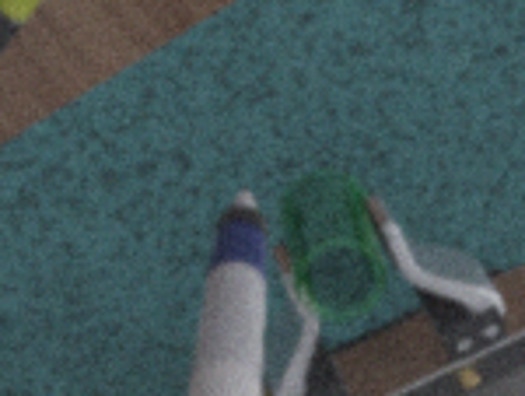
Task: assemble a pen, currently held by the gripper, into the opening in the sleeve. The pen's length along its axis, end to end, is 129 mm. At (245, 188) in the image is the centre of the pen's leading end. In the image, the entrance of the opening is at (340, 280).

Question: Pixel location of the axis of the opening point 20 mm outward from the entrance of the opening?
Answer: (350, 323)
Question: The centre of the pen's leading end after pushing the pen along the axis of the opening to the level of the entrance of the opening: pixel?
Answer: (245, 187)
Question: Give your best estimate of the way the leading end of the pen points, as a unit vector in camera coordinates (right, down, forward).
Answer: [0.09, -0.34, 0.93]
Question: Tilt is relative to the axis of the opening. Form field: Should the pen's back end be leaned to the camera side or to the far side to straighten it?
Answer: The back end should be leaned 2° to the far side.
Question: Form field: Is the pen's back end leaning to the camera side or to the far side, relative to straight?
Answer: The back end leans 2° to the camera side.
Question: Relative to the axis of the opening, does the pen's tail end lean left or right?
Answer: Left
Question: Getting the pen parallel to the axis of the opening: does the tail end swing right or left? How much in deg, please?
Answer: 3° right
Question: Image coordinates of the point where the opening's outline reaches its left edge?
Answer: (305, 285)
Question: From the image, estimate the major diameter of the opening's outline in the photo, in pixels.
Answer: 70
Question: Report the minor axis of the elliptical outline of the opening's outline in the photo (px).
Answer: 61
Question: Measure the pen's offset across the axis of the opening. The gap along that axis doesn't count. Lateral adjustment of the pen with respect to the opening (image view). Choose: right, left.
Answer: Right
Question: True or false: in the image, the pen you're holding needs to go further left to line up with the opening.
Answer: False
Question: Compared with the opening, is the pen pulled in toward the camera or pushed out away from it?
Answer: Pulled in
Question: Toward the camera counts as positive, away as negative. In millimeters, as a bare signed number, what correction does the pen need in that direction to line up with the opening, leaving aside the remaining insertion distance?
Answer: -25.8
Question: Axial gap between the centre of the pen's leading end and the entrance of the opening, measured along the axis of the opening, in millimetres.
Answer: 0.2 mm
